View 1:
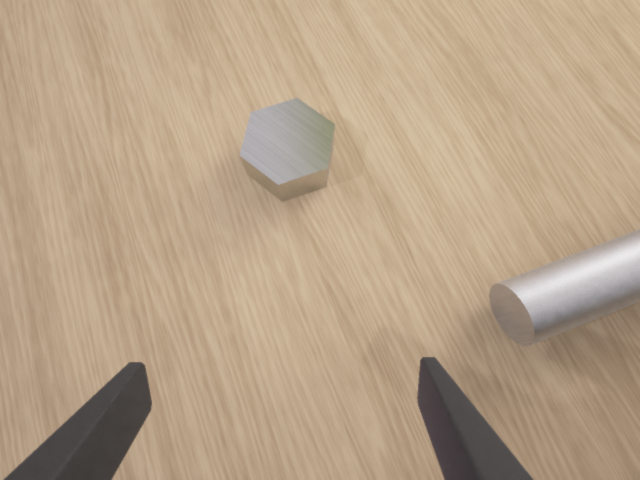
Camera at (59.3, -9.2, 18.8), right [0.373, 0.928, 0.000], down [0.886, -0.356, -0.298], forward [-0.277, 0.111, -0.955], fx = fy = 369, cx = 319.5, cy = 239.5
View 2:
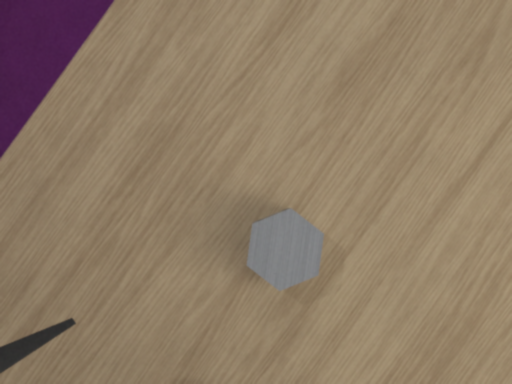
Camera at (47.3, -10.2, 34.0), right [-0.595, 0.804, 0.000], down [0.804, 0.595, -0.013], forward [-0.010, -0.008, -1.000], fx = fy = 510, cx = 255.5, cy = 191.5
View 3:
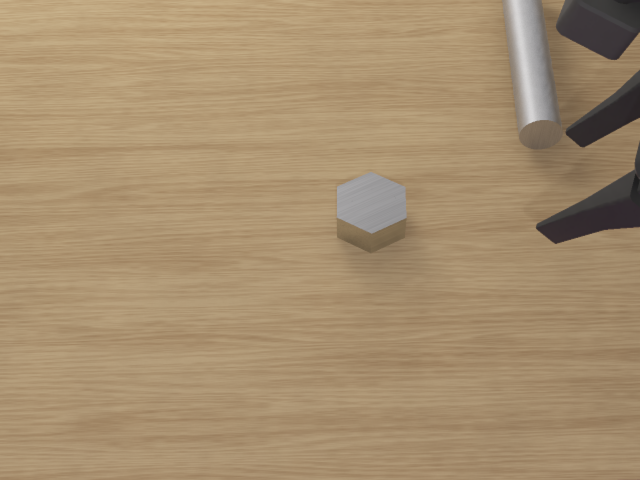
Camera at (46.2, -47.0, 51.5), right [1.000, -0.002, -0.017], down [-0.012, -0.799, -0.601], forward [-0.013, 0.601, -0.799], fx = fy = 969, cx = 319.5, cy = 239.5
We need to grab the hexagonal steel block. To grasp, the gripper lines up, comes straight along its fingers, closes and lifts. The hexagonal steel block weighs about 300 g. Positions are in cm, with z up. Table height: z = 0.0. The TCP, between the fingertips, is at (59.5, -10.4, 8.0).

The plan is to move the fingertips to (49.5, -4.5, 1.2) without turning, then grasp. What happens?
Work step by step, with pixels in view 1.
Open fingertips: (265, 146) and (401, 144)
Their height above the table: 1.2 cm
Way in: a finger hits the hexagonal steel block at (261, 160).
Answer: A finger hits the hexagonal steel block on the way in.
